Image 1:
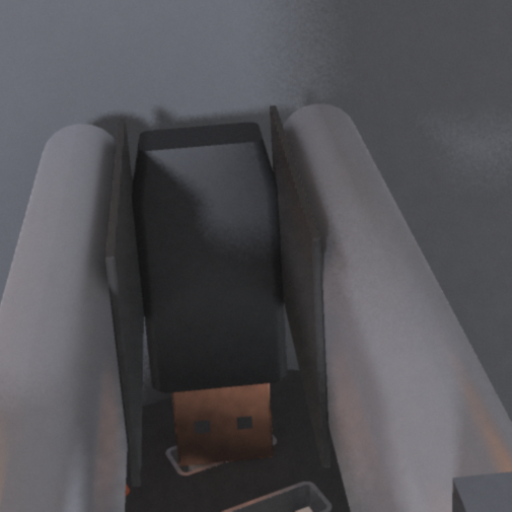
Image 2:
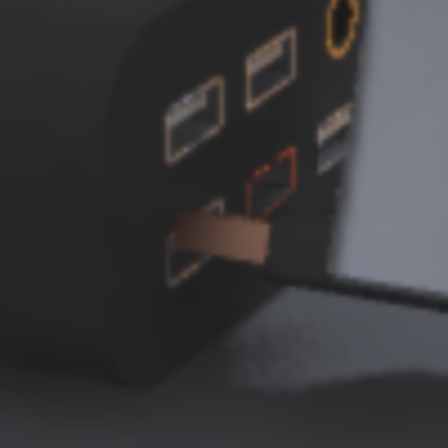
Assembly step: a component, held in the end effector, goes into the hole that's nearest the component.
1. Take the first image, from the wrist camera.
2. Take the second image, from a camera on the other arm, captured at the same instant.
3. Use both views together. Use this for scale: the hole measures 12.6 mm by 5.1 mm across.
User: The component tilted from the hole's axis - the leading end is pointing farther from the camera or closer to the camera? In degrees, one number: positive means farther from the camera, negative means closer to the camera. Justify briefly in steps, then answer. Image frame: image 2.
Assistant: If it were straight, the component would be seen about 65° from end-on
It's seen about 65° from end-on
Its rear end leans 65 - 65 = 0°
Answer: 0
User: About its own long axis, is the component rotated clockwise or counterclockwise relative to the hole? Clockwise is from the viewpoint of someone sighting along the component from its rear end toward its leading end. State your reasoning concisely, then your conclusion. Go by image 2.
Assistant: Across its leading end, its midline runs from x=193, y=250 to x=199, y=210
Matched to the hole, that would run from x=196, y=249 to x=196, y=211
So it's rolled about 21° clockwise
Answer: clockwise
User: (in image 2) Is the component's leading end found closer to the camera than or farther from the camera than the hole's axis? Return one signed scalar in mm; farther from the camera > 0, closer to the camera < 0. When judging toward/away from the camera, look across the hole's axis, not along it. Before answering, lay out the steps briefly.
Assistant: Image 2: leading end at x=196, y=230, hole at x=195, y=242
Image 1: leading end at x=225, y=451, hole at x=221, y=447
Let g be the gap along the axis, d the offset away from image 2's camera, and s the offset downward in image 2
s ≈ -1.3 mm
In image 2 it looks -0.1 mm out along the axis: 0.91 g + 0.42 d = -0.1
In image 1 it looks 0.5 mm across the axis (right is positive): -1.0 d + 0.04 s = 0.5
Solving: g = 0.1 mm, d = -0.6 mm
Answer: -0.6
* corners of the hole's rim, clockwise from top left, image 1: x=168, y=451, x=256, y=421, x=274, y=442, x=183, y=474
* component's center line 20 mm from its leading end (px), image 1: x=214, y=314
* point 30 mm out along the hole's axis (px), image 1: x=204, y=236
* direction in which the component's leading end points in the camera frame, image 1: [0.06, 0.94, 0.34]
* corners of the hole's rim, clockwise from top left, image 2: x=169, y=239, x=219, y=202, x=220, y=244, x=170, y=282
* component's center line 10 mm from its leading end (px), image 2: x=278, y=244
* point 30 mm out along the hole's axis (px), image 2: x=446, y=283
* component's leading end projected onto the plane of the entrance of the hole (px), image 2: x=195, y=230
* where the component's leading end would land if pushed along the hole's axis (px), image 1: x=225, y=452
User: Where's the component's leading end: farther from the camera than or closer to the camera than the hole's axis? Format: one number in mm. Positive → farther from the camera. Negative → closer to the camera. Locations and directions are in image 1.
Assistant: -1.3
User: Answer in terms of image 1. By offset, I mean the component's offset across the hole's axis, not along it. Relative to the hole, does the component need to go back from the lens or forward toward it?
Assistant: Back from the lens, 1.3 mm.
